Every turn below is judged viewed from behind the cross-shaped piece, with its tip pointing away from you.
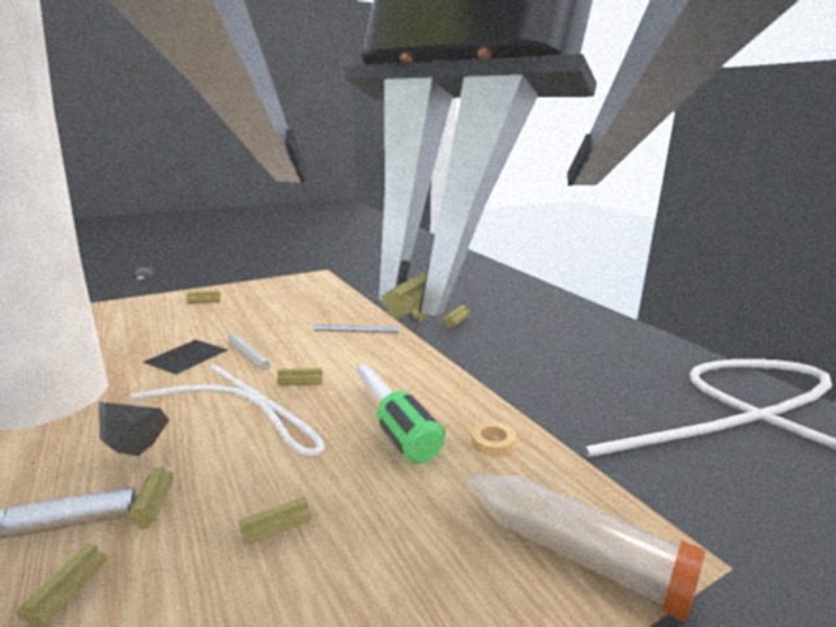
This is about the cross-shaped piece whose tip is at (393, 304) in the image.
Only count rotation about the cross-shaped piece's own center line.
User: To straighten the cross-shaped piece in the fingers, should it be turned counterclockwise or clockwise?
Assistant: Clockwise
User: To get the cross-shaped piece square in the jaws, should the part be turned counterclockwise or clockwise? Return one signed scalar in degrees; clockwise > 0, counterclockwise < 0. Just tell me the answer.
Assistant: 15
